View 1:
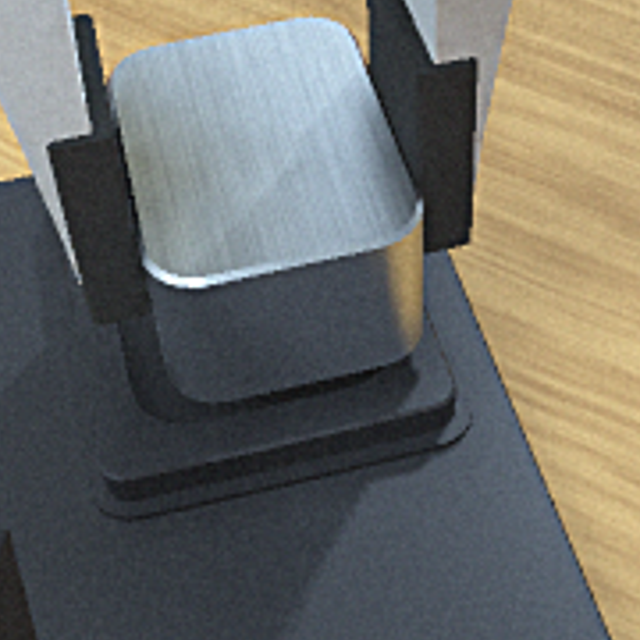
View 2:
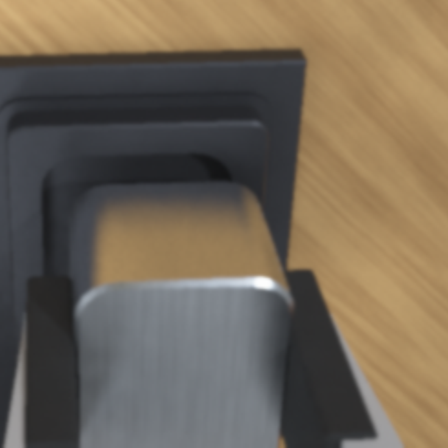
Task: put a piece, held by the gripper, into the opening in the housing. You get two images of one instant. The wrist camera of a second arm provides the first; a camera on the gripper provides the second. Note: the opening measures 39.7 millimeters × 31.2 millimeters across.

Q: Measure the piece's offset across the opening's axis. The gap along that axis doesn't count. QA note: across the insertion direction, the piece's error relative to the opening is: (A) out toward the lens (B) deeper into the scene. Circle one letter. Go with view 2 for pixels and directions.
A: B
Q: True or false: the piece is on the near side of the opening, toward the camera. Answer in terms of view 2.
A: False
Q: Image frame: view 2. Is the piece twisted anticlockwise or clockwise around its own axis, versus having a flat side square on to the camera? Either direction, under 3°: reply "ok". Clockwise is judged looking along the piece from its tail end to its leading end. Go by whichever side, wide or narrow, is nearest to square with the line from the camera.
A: Clockwise
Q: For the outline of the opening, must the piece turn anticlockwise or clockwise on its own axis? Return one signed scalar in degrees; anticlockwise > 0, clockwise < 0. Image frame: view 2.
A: 0
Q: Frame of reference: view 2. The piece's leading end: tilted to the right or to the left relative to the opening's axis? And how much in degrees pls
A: 0°
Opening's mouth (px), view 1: [237, 278]
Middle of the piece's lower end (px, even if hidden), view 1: [270, 262]
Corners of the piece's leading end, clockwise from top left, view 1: [130, 181], [347, 136], [429, 353], [181, 410]
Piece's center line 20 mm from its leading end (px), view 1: [256, 143]
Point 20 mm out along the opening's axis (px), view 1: [221, 163]
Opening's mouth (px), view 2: [135, 253]
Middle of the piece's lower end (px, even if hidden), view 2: [162, 277]
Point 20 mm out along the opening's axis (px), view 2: [149, 352]
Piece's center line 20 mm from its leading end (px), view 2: [180, 383]
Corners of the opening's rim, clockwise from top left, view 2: [39, 156], [234, 151], [222, 340], [45, 345]
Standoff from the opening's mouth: 3.7 mm
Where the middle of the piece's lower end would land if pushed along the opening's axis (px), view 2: [159, 261]
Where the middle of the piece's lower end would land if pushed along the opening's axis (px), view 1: [272, 282]
